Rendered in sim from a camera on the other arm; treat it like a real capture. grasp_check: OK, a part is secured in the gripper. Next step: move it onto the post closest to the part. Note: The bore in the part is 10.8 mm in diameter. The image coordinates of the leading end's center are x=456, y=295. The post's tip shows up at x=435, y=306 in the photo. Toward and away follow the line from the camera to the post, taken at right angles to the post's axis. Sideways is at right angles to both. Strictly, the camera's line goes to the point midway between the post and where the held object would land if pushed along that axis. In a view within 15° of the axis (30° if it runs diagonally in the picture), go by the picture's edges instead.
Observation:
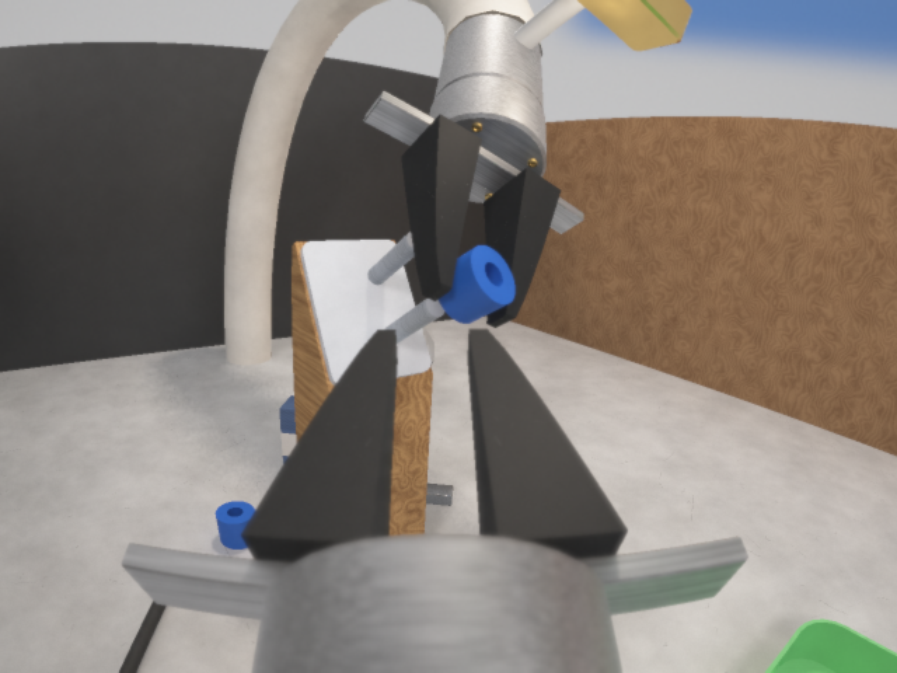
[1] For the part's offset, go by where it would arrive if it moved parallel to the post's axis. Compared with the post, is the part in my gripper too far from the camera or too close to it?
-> It's too close to the camera.

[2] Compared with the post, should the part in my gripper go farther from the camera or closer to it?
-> It should go farther from the camera.

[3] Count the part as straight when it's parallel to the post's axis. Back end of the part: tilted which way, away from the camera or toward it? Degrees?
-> Away from the camera, 10°

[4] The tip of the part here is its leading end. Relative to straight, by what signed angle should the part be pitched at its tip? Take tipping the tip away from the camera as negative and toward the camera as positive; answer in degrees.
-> -10°
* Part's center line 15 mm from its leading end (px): x=482, y=280
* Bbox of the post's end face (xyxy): [426, 295, 445, 316]
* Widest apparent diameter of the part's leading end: 62 px
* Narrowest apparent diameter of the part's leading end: 37 px
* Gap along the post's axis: 17 mm
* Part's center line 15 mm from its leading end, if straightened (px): x=478, y=281
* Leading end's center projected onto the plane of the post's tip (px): x=435, y=309
